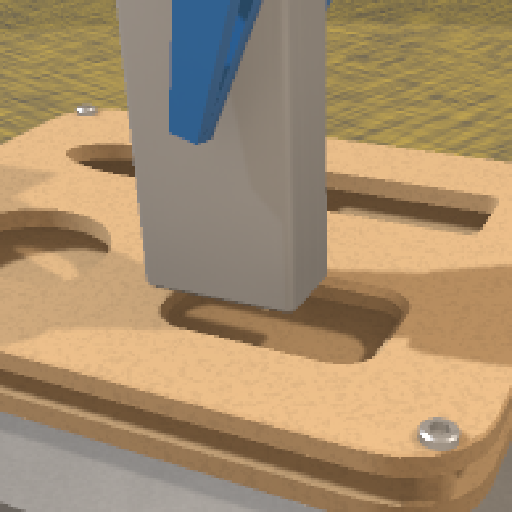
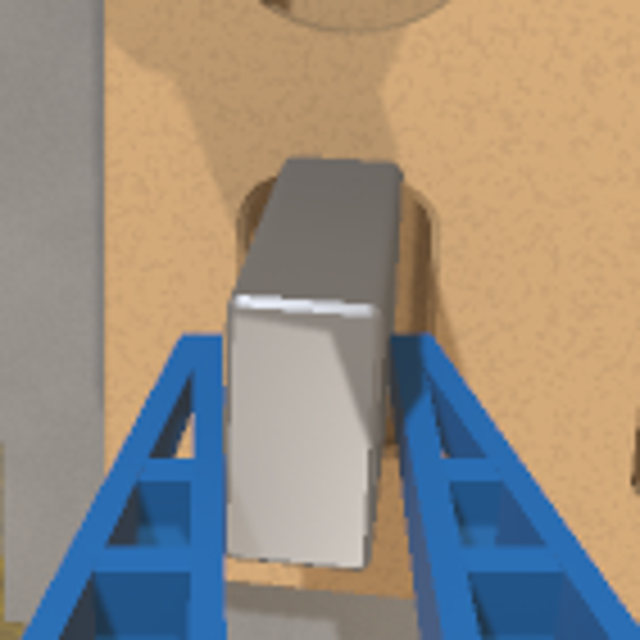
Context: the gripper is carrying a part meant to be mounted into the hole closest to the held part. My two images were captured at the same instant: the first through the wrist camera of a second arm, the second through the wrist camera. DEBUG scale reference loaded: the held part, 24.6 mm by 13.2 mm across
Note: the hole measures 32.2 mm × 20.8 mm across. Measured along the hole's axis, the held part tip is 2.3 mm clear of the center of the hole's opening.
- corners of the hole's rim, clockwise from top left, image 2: (247, 181), (434, 193), (418, 456), (240, 441)
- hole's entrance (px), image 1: (284, 306)
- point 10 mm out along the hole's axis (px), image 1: (283, 245)
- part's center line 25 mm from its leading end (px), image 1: (227, 118)
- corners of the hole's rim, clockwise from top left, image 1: (153, 317), (220, 258), (412, 296), (362, 366)
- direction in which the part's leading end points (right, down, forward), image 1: [0.05, 0.87, 0.50]
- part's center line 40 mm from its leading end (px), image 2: (305, 413)
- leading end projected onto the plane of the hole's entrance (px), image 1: (236, 295)
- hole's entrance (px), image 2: (334, 321)
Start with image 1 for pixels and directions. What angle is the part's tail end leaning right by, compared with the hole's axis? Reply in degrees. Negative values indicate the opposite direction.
-1
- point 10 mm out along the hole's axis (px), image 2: (327, 356)
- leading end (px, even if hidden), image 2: (338, 263)
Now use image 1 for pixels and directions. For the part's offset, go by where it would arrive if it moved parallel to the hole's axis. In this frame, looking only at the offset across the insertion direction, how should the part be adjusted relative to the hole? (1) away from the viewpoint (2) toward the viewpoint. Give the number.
2
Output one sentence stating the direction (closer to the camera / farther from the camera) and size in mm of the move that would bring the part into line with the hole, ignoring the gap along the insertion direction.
Move it 3.8 mm closer to the camera.
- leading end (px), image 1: (236, 281)
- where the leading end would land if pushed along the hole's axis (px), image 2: (340, 256)
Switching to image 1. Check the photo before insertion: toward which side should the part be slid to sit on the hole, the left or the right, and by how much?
The right, 7.0 mm
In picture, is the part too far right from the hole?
No
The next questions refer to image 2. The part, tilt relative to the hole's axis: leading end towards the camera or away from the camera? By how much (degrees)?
away, 1 degree
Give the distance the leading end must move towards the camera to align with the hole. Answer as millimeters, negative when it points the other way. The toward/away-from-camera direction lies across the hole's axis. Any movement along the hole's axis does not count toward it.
-7.9
